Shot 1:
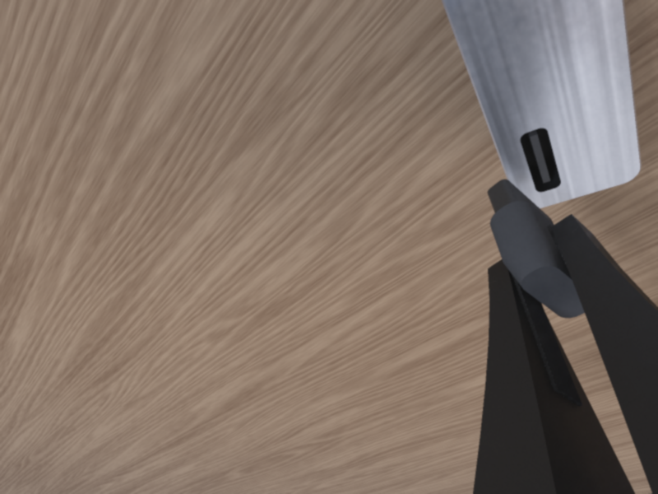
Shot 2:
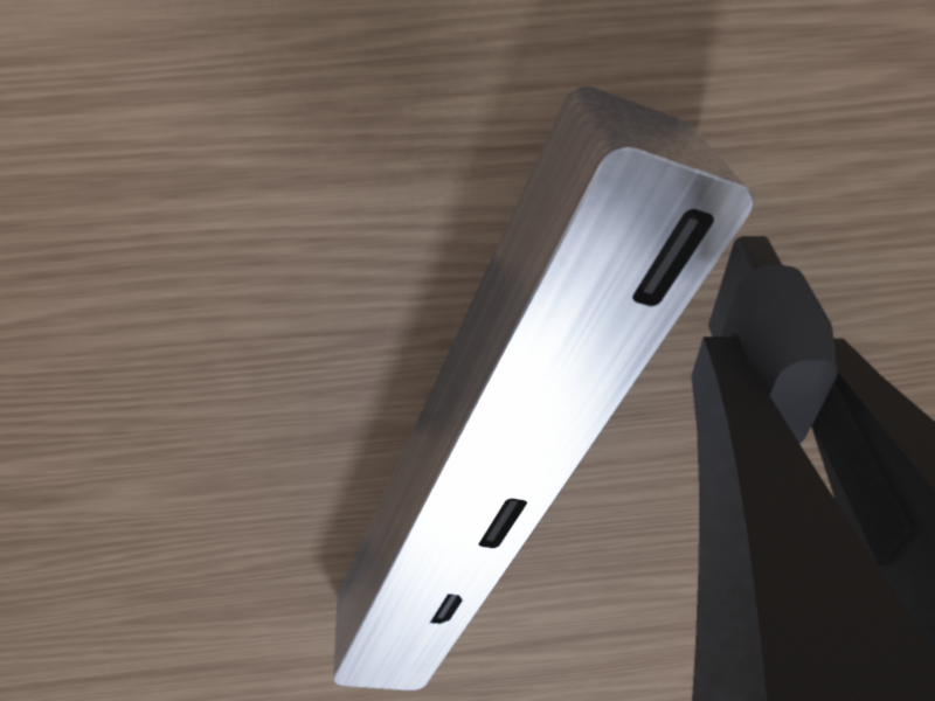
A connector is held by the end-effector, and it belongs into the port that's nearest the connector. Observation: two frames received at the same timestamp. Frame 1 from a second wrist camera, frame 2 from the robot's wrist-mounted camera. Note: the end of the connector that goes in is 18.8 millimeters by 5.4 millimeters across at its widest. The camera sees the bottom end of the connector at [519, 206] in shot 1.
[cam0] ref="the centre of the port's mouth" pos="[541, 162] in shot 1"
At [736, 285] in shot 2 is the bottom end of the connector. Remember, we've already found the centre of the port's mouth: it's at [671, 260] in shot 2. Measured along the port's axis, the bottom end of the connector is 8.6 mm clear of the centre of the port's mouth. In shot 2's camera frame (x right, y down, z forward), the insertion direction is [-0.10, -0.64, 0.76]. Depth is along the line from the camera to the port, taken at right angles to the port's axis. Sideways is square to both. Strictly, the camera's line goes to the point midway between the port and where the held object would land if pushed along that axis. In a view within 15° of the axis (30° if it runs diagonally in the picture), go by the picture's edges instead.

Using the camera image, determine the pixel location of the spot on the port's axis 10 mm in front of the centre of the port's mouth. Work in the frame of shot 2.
[692, 294]

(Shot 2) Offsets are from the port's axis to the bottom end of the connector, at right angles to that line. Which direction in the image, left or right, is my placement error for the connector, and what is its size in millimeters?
Right, 6 mm

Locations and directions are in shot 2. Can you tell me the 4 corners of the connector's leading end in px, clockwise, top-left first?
[735, 234], [771, 235], [738, 330], [705, 329]

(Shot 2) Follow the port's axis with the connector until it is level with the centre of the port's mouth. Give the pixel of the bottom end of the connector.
[716, 256]

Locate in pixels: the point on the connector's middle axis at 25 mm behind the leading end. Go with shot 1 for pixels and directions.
[555, 286]

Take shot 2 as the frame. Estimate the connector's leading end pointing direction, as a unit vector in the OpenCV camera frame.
[0.02, -0.67, 0.74]

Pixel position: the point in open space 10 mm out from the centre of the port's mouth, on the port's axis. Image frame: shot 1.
[551, 191]

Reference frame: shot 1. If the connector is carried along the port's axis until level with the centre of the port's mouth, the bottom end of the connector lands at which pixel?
[512, 181]

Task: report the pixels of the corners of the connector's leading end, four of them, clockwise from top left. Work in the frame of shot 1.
[484, 191], [504, 176], [553, 220], [533, 233]

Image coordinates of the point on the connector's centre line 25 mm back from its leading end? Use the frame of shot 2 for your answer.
[787, 399]

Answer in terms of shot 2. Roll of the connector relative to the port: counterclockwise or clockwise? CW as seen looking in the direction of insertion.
Counterclockwise

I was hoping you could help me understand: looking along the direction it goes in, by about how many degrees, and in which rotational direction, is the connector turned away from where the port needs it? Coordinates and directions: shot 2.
21° counterclockwise

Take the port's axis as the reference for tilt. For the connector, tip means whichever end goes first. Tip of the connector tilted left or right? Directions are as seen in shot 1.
Left

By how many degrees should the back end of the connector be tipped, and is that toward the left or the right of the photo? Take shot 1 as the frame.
5°, toward the left.
